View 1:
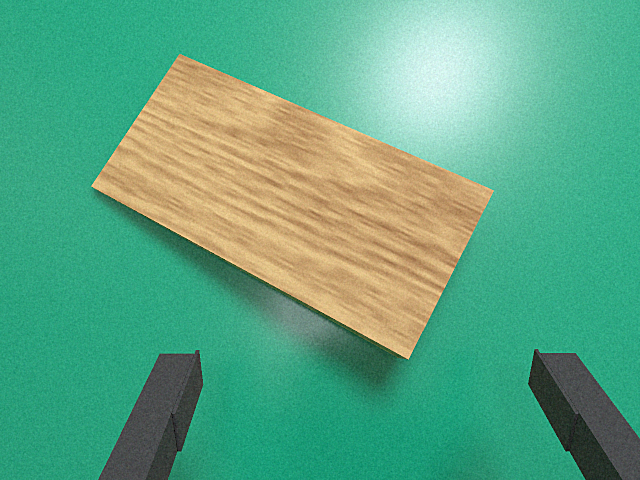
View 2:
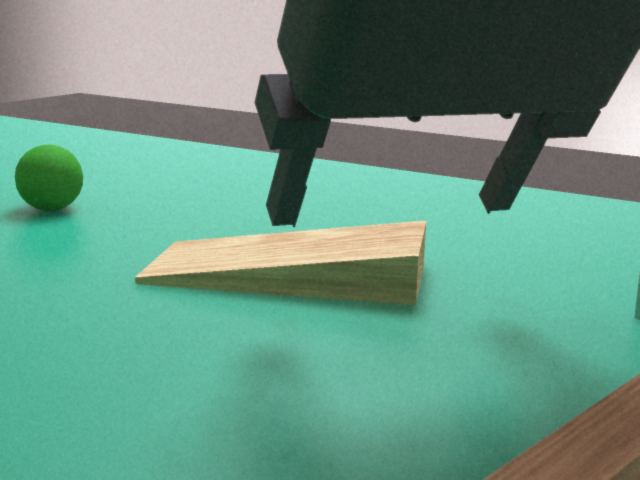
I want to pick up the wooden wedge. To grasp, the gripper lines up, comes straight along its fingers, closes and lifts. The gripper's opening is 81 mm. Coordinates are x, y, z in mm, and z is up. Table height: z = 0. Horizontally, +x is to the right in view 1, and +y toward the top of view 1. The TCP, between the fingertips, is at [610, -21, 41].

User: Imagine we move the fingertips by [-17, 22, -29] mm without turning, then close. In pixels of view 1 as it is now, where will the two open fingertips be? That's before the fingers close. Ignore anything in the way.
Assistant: [171, 292] and [433, 291]

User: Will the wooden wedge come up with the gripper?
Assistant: No.
